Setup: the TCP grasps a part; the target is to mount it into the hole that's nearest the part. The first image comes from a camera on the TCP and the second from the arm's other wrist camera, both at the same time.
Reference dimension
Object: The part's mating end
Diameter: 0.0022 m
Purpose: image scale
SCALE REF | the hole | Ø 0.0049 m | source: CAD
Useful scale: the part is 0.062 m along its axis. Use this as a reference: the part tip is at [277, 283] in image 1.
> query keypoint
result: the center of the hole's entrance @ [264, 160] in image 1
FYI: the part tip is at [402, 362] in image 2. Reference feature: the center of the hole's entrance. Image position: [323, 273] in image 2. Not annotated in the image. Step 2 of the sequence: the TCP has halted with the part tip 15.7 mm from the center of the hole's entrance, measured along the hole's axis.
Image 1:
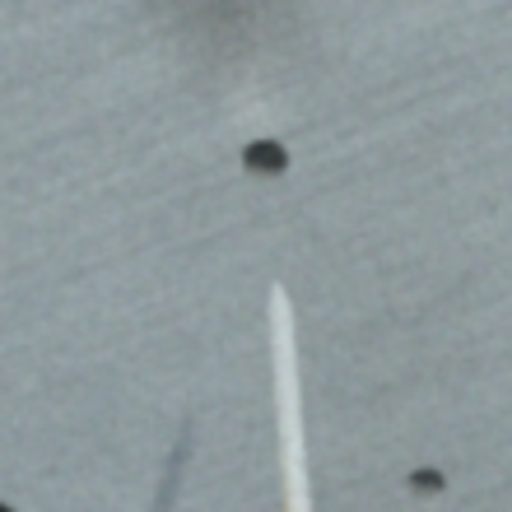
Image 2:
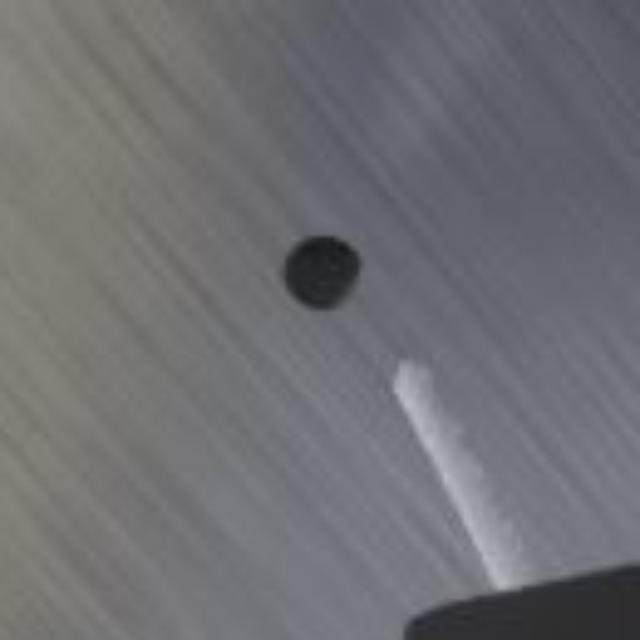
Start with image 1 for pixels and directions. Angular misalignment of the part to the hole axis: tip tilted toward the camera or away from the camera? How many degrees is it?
Toward, 11.3 deg

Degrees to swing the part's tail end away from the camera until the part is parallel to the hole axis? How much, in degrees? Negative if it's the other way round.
-11.3

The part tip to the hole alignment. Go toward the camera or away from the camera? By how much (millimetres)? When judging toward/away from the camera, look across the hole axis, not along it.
Toward, 4.9 mm
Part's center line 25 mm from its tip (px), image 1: [294, 483]
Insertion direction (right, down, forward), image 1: [-0.13, -0.63, 0.77]
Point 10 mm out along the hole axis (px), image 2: [321, 342]
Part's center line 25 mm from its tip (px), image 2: [499, 545]
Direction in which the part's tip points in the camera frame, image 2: [-0.16, -0.45, 0.88]
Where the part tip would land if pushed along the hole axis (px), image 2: [401, 251]
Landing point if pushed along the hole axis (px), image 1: [268, 202]
